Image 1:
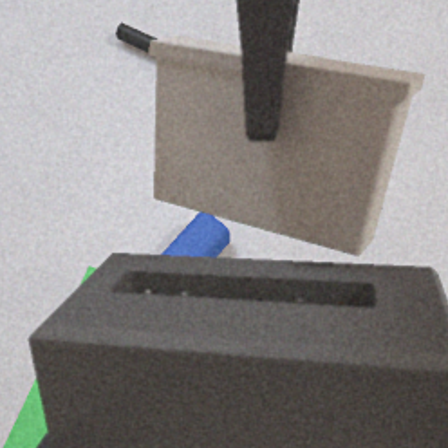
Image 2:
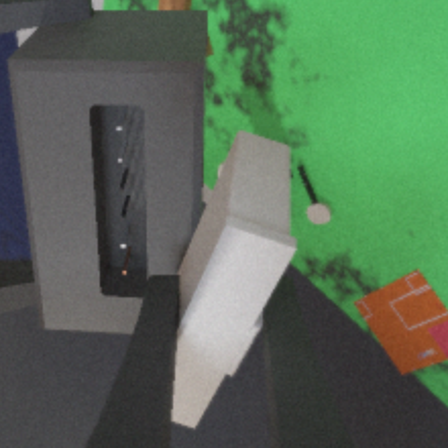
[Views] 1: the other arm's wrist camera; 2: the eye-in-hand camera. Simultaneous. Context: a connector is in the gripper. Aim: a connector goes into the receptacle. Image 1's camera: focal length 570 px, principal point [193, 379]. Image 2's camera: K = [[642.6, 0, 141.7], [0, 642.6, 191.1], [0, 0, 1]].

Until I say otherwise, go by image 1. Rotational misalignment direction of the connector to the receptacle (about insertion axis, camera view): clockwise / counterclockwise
clockwise
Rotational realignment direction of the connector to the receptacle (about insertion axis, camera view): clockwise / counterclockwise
counterclockwise
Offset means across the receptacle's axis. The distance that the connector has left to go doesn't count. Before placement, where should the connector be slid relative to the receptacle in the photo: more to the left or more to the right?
It should be slid more to the left.
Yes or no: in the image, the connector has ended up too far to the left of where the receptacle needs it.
No
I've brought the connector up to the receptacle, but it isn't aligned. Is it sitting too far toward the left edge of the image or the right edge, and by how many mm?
The right edge, 3 mm
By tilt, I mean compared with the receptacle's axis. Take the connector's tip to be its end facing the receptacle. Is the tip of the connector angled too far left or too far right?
Too far left
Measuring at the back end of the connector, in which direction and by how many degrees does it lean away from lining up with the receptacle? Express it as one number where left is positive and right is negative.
-6°
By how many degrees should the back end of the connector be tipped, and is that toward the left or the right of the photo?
6°, toward the left.
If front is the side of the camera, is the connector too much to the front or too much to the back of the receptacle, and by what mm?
Too much to the back, 18 mm.
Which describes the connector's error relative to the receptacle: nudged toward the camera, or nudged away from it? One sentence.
It's nudged away from the camera.
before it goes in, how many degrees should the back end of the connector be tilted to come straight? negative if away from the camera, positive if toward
-6°
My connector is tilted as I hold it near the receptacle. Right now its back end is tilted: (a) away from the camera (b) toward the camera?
b
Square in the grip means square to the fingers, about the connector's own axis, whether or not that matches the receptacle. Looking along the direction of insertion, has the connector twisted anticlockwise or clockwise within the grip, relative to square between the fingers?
clockwise
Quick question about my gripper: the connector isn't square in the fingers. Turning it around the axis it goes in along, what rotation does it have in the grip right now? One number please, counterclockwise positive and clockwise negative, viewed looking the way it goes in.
-19°
